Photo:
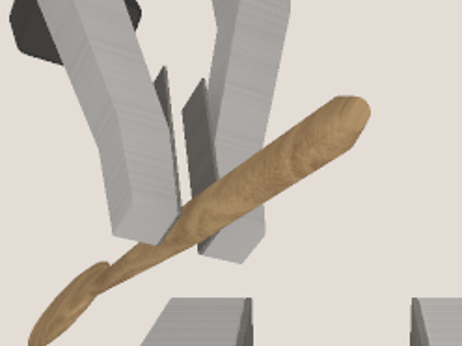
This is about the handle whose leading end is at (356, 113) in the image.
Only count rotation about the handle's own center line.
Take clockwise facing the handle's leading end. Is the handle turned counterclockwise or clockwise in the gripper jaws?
clockwise

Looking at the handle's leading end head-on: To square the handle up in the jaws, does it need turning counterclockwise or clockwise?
counterclockwise

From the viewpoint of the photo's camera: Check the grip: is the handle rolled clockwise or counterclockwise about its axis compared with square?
clockwise
